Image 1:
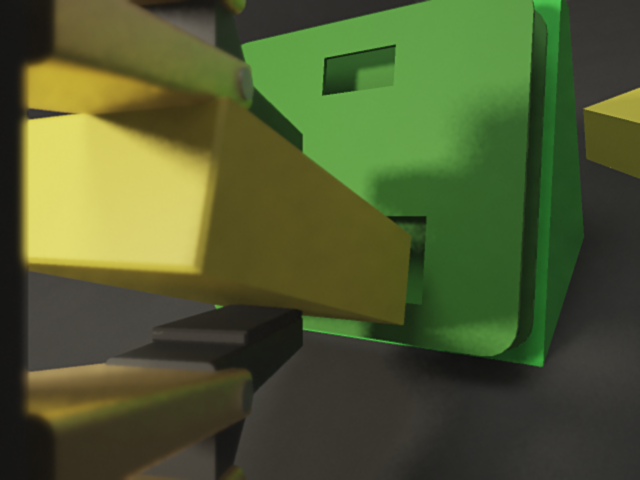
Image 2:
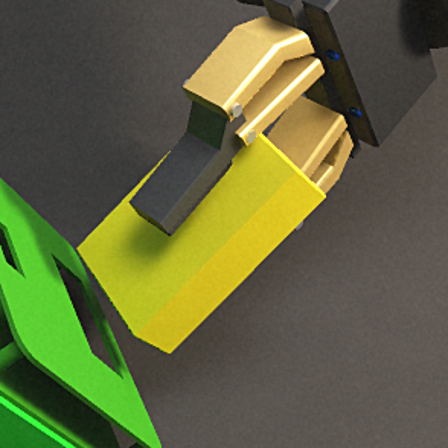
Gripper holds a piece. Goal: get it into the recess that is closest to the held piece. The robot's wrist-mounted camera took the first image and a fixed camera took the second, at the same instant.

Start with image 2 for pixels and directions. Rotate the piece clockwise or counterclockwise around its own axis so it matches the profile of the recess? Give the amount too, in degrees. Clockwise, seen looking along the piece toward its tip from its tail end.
Clockwise, 2°
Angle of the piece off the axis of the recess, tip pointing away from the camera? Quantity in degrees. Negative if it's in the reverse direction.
3
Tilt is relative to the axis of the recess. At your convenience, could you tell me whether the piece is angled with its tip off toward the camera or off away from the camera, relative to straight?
Away
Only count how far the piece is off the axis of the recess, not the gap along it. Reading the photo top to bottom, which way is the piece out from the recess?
Toward the bottom
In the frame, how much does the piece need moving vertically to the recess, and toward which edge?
3 mm, toward the top edge
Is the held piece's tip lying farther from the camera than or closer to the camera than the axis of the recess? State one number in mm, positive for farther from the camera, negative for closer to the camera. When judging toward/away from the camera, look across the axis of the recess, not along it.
5
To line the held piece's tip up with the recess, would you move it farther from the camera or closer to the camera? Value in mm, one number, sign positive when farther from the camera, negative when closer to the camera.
-5
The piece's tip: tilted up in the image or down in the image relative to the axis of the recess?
Down
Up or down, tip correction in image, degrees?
Up 11°
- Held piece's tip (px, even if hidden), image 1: (323, 275)
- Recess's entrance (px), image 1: (346, 255)
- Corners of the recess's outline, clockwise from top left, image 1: (282, 214), (426, 216), (421, 305), (278, 289)
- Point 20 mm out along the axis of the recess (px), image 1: (303, 252)
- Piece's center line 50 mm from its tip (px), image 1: (202, 231)
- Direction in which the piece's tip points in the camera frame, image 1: [0.44, 0.22, 0.87]
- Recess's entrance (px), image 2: (86, 314)
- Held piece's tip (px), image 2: (120, 301)
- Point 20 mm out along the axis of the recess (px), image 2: (132, 283)
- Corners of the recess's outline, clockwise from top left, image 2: (51, 252), (81, 280), (124, 379), (92, 353)
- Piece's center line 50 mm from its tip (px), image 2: (217, 201)
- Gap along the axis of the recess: 12 mm
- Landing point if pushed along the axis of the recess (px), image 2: (93, 319)
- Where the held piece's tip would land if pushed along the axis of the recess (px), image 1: (347, 275)
